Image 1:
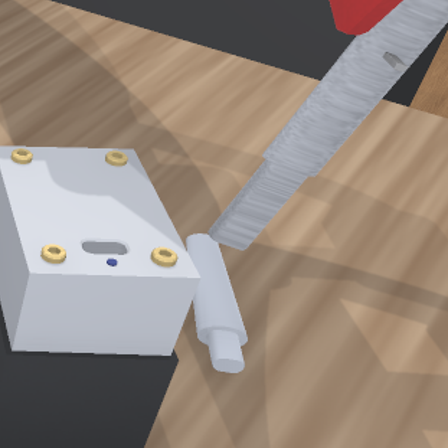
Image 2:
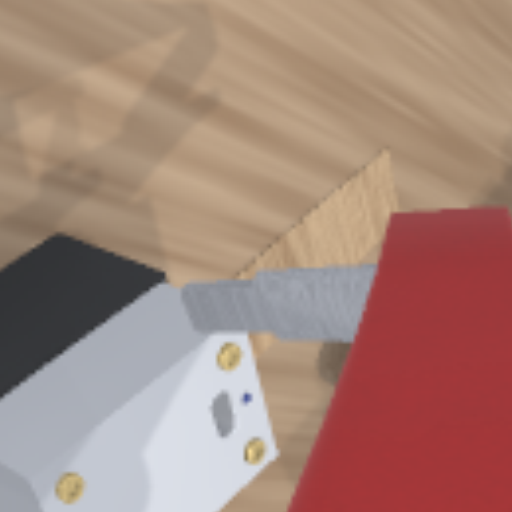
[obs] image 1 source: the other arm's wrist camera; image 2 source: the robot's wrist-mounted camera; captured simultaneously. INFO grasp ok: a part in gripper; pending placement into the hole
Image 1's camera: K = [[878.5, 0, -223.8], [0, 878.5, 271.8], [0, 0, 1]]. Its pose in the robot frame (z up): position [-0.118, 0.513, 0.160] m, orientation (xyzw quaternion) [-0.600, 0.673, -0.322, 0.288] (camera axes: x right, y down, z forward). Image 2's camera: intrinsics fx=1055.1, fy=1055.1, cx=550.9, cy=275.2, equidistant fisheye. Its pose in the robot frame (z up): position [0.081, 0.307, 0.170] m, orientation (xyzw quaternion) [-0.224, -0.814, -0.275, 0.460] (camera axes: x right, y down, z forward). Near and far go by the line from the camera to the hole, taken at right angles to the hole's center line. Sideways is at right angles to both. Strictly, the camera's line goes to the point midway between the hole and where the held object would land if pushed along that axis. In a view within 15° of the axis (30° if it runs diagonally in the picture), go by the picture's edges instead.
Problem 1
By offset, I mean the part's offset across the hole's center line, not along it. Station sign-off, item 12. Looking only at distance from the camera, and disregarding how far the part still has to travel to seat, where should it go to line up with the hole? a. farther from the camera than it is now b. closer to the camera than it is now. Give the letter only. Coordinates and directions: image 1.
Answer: b
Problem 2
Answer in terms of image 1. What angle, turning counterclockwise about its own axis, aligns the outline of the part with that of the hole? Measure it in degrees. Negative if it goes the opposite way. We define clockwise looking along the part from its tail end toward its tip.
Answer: 4
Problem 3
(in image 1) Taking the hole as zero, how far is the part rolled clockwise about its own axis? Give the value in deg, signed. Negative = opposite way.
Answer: 4
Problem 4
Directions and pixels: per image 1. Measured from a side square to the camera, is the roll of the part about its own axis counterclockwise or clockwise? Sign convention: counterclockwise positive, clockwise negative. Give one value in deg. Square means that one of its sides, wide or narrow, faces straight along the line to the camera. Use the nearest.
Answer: 34
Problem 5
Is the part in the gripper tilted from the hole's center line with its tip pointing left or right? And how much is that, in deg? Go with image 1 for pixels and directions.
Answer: Left, 16°
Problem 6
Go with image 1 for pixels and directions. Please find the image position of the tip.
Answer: [226, 241]
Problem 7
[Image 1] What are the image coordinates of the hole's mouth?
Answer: [105, 246]
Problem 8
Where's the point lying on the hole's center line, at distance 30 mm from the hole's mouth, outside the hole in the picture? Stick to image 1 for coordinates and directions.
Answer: [144, 112]
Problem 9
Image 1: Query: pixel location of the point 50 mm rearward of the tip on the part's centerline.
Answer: [415, 12]
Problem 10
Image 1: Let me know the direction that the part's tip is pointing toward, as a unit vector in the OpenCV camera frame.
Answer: [-0.30, 0.73, 0.62]
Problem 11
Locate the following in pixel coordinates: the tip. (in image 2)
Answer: [194, 306]
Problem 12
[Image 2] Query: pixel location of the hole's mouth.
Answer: [225, 415]
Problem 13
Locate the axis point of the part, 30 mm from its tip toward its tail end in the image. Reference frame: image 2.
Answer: [324, 304]
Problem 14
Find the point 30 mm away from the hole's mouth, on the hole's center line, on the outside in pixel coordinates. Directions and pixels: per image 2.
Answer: [362, 475]
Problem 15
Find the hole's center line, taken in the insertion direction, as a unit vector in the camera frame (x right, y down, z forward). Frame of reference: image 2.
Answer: [-0.87, -0.24, 0.42]
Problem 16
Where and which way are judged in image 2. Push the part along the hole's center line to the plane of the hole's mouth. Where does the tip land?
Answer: [188, 304]
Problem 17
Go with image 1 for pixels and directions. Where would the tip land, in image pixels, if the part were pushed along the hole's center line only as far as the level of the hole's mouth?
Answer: [224, 246]
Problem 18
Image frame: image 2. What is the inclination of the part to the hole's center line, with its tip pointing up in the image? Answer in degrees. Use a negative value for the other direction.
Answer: -12
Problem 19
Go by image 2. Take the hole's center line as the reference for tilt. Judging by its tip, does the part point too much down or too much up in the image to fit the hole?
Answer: down
